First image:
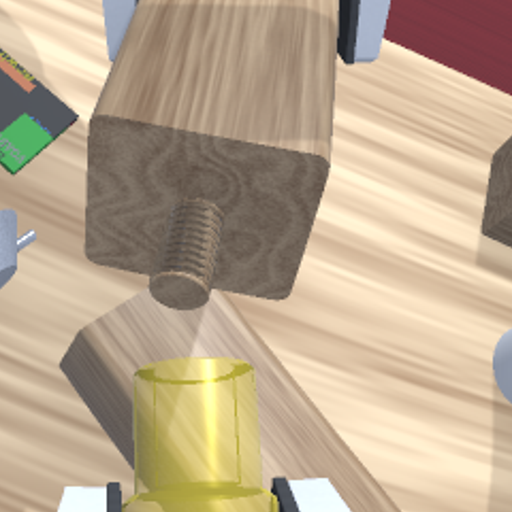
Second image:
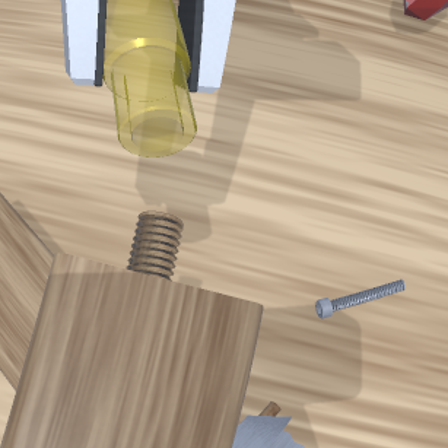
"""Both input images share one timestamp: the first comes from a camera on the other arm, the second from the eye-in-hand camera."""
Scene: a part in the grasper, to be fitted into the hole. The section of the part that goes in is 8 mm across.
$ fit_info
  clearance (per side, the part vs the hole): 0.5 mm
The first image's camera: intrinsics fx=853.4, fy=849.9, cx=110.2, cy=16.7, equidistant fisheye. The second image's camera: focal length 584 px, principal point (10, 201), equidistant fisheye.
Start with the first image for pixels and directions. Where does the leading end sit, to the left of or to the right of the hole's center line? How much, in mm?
Left, 1.4 mm
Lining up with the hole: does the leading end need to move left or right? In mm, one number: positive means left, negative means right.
-1.4
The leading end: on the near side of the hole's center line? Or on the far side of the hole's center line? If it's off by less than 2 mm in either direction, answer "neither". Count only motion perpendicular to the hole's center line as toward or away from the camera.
Far side
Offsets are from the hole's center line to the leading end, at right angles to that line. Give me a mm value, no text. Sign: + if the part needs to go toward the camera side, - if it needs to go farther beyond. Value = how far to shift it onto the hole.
7.2
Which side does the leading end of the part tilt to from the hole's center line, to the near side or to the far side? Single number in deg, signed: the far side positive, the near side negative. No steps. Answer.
-17
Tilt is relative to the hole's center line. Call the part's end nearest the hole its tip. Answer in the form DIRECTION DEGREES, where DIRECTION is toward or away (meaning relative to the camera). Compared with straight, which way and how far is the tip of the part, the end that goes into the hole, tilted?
toward 17
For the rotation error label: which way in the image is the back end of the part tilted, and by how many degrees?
Right, 13°
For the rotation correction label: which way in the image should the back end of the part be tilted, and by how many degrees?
Left, 13°
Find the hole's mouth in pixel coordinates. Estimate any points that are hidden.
(193, 371)
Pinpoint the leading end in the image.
(178, 293)
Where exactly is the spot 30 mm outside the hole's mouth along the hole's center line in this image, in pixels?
(182, 141)
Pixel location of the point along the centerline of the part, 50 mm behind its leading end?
(233, 54)
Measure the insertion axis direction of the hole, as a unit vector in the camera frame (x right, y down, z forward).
[0.00, 0.79, -0.62]
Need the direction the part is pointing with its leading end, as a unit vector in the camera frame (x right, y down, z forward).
[-0.24, 0.56, -0.79]
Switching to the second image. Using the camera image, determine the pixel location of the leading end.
(161, 219)
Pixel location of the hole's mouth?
(157, 134)
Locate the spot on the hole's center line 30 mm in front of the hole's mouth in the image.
(180, 300)
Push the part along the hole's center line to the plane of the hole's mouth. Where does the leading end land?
(153, 160)
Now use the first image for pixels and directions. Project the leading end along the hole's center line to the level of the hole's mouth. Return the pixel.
(182, 386)
